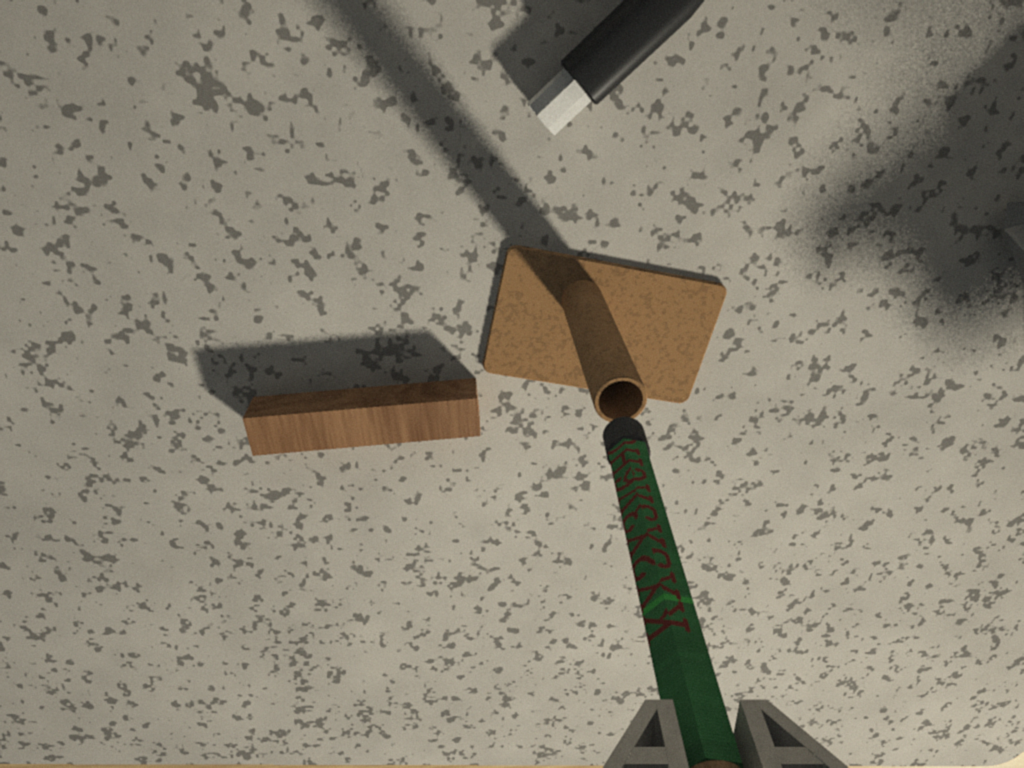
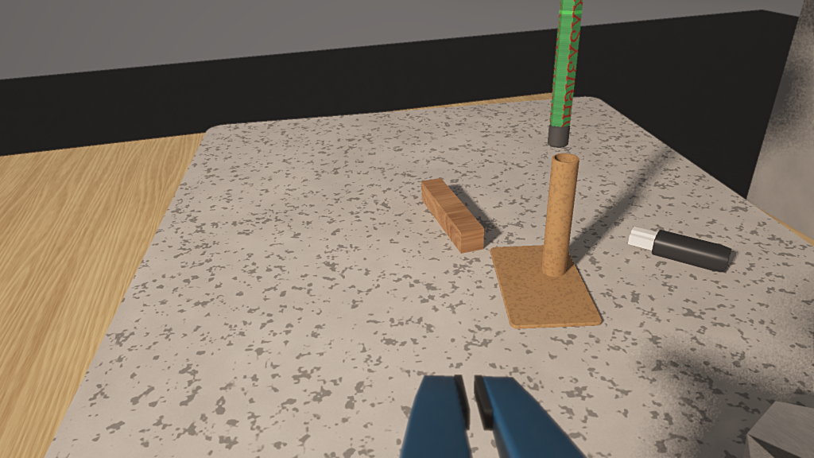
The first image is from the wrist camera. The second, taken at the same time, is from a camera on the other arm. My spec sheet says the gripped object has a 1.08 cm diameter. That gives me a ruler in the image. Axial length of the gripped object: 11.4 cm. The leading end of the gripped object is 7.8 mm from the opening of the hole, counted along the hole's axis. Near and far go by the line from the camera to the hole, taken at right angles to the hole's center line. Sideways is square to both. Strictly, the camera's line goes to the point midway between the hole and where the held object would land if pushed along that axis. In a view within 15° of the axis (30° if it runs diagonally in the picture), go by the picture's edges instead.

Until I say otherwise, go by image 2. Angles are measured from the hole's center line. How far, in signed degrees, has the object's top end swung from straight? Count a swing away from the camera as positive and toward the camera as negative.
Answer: +4°

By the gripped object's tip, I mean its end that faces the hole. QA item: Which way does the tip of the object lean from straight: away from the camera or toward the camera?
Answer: The tip leans 4° toward the camera.

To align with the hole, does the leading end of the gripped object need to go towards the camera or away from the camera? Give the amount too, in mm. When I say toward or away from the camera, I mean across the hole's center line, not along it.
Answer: 2.1 mm away

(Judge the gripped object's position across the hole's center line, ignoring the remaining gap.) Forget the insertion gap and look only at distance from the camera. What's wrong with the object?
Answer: Too close to the camera.

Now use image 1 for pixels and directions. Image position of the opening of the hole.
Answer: (620, 400)

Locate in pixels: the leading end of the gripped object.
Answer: (623, 433)

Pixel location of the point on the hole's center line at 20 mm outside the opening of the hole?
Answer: (636, 440)

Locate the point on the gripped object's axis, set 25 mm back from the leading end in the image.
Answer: (637, 487)

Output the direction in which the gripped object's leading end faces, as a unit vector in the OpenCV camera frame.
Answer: [0.00, -0.45, 0.89]

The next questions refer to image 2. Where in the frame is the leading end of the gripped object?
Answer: (557, 145)

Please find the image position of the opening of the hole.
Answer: (565, 157)

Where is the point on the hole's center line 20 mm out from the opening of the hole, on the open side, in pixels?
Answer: (569, 122)

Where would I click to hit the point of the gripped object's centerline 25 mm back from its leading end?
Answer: (562, 98)

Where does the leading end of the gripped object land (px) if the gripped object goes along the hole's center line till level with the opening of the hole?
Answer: (556, 158)

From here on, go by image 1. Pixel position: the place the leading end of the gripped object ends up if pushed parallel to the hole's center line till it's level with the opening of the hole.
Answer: (617, 417)
